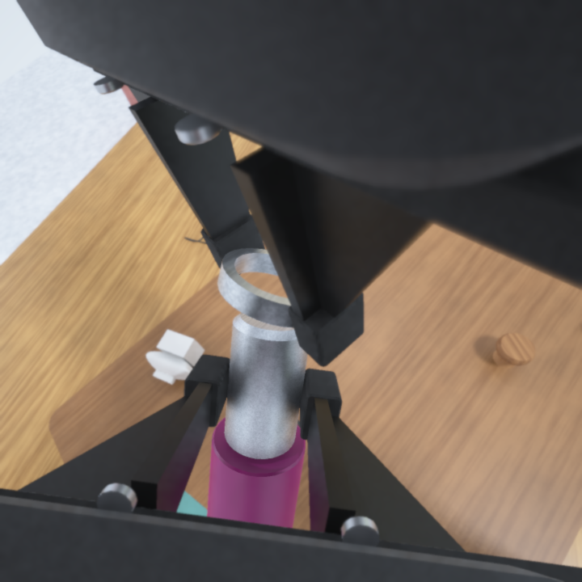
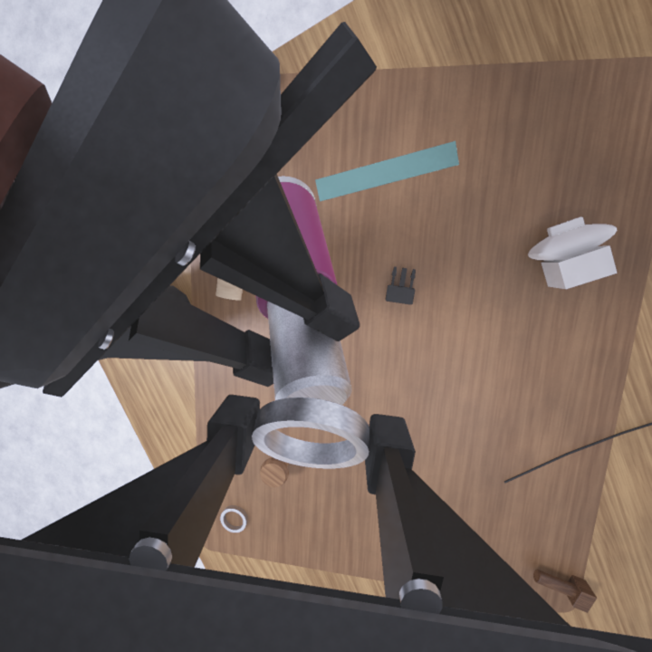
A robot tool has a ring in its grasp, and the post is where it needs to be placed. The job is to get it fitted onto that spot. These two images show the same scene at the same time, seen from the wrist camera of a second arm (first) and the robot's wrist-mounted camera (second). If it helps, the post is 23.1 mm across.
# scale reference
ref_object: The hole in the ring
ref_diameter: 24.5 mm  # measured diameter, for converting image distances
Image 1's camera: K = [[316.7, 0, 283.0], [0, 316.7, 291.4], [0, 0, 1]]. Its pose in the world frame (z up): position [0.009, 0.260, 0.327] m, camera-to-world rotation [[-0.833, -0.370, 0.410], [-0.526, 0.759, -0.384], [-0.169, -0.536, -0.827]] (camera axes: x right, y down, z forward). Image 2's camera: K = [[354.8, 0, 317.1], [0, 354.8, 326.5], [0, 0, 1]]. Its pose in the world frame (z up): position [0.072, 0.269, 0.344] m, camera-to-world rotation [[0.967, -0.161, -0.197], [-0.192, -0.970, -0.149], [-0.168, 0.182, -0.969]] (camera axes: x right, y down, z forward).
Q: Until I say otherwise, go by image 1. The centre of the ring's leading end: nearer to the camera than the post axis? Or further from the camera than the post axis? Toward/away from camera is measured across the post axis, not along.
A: Nearer
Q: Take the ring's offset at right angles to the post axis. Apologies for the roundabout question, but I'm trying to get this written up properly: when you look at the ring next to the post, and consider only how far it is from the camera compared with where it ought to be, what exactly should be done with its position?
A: Move it farther from the camera
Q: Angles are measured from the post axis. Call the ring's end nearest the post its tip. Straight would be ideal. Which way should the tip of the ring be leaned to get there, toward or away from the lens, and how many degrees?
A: Toward the lens, 12°
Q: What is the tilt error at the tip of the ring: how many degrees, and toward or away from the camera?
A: 12° away from the camera
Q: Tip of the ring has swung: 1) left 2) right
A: 1
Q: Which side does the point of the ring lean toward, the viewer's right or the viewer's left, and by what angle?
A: The viewer's left, 10°
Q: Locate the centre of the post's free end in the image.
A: [273, 317]
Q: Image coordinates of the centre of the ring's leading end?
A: [273, 293]
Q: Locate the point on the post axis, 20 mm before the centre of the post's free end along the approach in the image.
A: [280, 249]
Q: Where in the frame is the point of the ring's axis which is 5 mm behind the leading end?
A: [278, 278]
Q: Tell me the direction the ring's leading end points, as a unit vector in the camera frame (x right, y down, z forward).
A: [-0.29, 0.84, 0.45]
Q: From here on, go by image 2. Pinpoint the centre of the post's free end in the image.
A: [314, 402]
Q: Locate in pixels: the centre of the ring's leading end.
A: [312, 424]
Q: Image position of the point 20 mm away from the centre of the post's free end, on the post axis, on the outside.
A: [326, 471]
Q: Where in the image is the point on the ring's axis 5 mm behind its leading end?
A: [310, 442]
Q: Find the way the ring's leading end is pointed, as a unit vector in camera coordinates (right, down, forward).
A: [0.12, -0.76, 0.64]
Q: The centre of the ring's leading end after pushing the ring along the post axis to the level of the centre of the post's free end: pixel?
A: [308, 398]
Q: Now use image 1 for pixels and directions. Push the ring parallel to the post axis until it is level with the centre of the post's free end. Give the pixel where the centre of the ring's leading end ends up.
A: [270, 321]
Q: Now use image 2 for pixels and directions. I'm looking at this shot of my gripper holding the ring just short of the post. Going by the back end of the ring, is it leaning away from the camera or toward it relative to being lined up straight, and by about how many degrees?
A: Toward the camera, 2°
